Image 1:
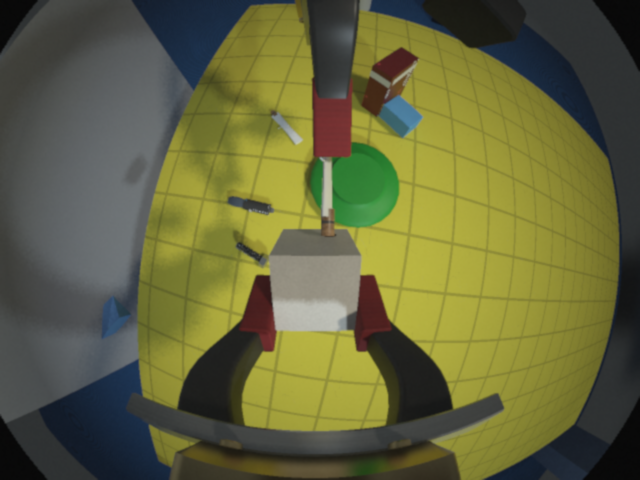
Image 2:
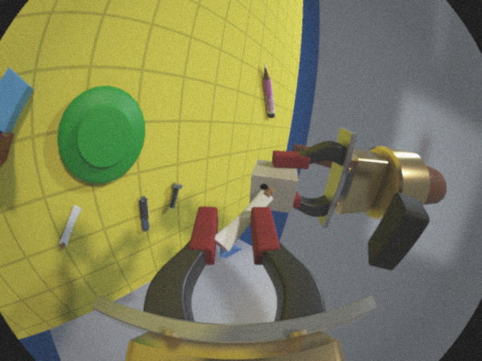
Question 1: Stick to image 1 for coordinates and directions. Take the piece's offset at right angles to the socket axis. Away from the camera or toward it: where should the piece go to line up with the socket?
Away from it

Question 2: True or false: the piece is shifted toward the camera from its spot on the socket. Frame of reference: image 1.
True

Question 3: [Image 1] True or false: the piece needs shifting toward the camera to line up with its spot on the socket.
False

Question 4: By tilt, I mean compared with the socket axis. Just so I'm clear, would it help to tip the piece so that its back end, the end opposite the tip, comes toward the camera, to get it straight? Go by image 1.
Yes

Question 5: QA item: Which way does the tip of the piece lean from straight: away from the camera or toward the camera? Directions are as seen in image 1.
The tip leans 17.8° toward the camera.

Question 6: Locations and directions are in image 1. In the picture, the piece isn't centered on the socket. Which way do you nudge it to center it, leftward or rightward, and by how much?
Rightward, 0.7 mm
